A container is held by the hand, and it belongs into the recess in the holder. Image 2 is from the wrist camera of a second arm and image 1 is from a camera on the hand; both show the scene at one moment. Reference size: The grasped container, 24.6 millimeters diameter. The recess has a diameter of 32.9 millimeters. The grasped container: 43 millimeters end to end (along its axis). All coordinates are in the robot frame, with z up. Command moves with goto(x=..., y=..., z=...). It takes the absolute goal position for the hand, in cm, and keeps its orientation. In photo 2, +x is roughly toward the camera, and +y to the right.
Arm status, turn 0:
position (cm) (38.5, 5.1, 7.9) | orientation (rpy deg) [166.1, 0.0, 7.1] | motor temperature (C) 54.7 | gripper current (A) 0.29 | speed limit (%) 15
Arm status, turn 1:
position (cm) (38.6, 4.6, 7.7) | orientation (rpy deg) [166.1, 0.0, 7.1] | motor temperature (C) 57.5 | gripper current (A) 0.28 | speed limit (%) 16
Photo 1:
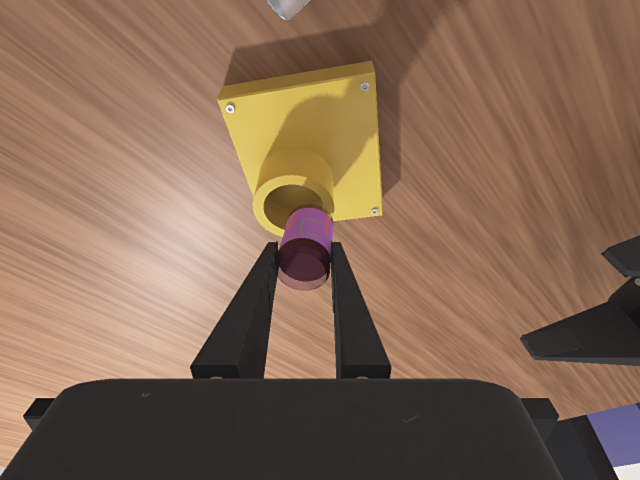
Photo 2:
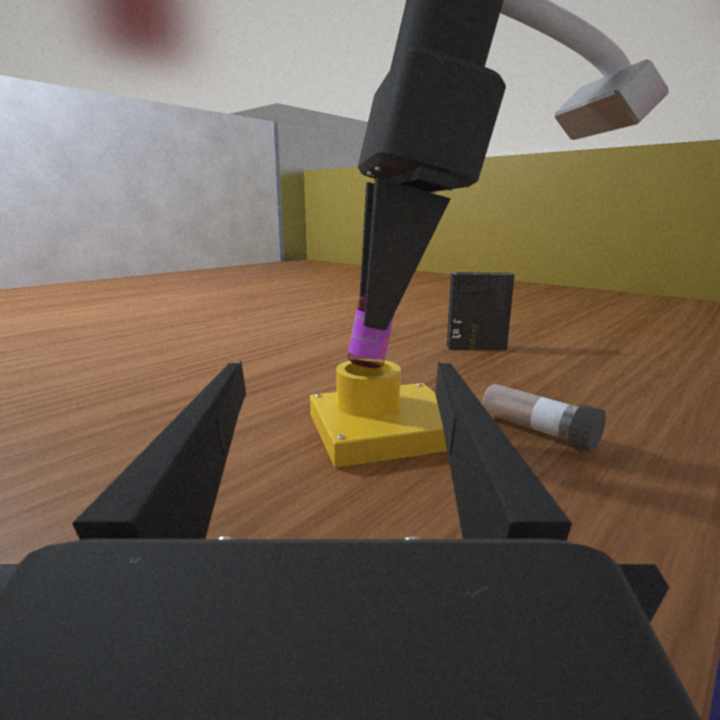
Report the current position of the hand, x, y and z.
(38.6, 4.6, 7.7)
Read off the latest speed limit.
16%
